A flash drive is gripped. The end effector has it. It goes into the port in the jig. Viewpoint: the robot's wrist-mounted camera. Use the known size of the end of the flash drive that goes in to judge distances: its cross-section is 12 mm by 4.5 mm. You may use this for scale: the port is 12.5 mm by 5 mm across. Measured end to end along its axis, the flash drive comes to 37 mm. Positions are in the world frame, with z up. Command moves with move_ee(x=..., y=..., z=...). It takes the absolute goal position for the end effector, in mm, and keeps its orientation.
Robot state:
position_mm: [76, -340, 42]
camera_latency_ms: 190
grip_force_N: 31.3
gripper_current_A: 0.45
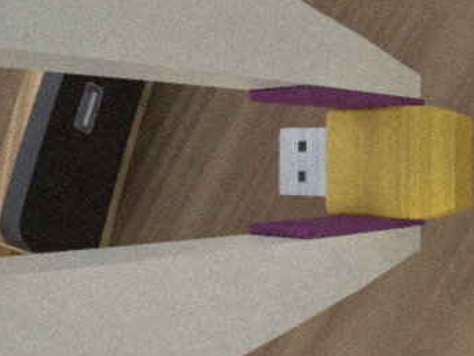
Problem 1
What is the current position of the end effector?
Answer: [76, -340, 42]

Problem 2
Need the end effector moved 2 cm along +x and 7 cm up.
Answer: move_ee(x=96, y=-340, z=112)
